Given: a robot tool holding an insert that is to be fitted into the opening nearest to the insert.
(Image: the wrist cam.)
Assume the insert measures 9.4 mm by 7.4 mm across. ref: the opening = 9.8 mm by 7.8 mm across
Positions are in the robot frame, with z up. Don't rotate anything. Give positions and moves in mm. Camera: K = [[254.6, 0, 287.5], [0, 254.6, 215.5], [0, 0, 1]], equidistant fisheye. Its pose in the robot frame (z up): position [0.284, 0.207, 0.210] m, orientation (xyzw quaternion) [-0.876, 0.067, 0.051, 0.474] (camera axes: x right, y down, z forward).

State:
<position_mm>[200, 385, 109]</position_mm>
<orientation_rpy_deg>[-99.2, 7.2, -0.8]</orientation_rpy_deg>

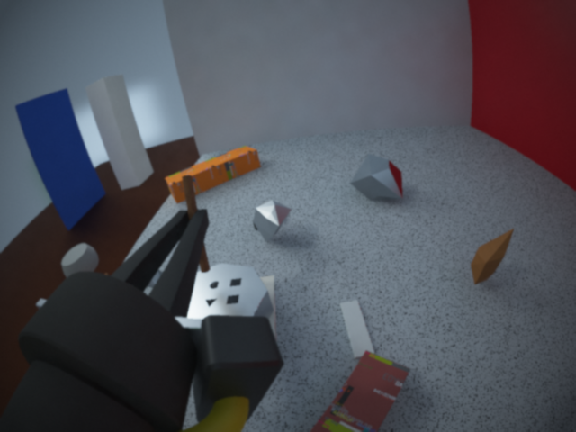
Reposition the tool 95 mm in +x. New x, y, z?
[295, 385, 109]

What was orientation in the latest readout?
[-99.2, 7.2, -0.8]
